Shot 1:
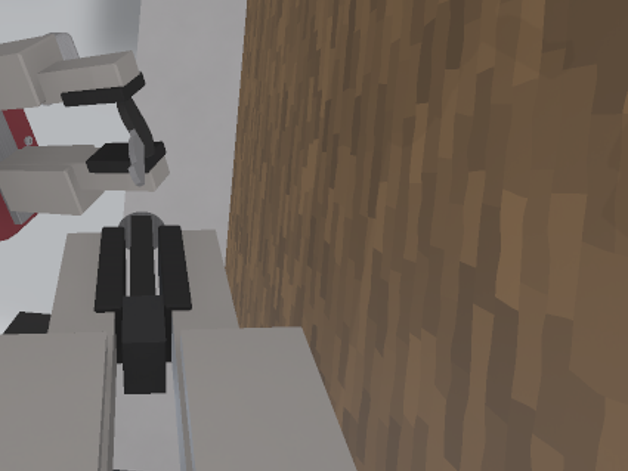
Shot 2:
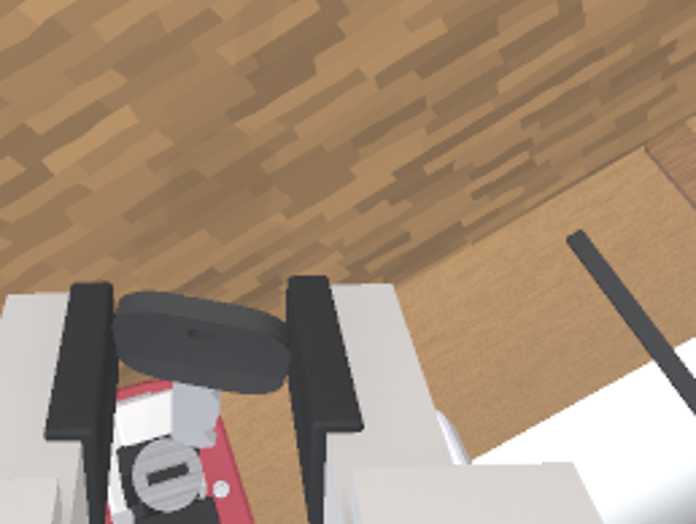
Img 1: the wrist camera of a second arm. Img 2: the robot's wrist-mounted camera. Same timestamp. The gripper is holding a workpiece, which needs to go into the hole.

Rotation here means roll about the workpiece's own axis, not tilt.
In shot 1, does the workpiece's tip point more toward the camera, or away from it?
Toward
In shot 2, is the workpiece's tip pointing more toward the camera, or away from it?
Away
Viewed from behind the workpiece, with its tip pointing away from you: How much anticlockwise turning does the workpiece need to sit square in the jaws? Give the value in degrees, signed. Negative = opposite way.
+11.8
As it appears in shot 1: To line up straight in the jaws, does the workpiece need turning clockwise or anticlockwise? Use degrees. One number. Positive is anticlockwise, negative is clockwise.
-11.8
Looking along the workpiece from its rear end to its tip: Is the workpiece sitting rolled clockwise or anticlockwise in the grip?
Clockwise
